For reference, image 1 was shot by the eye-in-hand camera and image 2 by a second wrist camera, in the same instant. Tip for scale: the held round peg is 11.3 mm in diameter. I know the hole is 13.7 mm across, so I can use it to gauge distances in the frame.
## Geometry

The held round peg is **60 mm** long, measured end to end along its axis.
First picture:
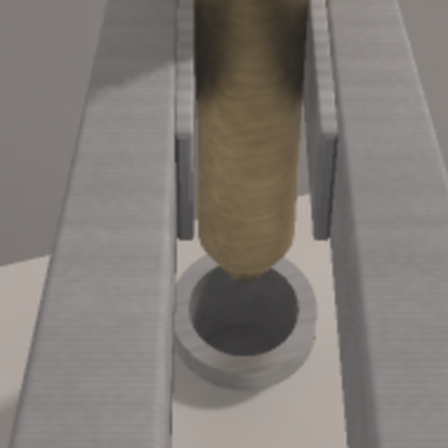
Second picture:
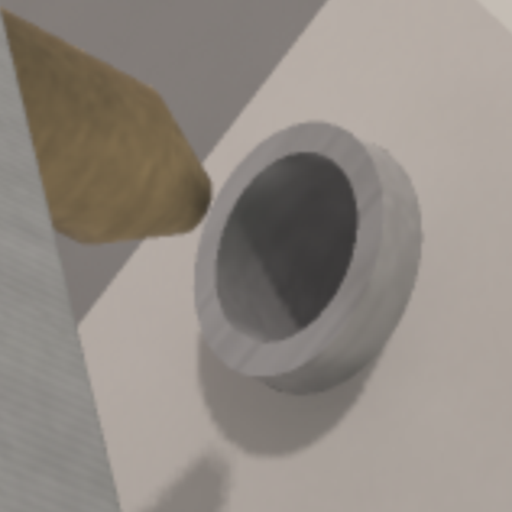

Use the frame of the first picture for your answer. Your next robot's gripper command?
It's lined up and straight, so slide it straight in.
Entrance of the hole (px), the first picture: [243, 307]
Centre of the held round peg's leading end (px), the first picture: [245, 266]
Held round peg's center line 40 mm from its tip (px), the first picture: [251, 17]
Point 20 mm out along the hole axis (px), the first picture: [246, 202]
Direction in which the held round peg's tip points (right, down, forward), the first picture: [0.00, 0.80, 0.60]
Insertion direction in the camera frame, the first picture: [0.00, 0.79, 0.61]
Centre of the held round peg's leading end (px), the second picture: [189, 202]
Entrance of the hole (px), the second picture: [283, 245]
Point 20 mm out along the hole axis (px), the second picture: [59, 132]
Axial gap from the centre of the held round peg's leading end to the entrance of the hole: 8.9 mm
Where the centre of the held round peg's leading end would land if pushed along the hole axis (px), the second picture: [285, 250]
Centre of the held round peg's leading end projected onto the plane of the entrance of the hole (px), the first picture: [244, 310]
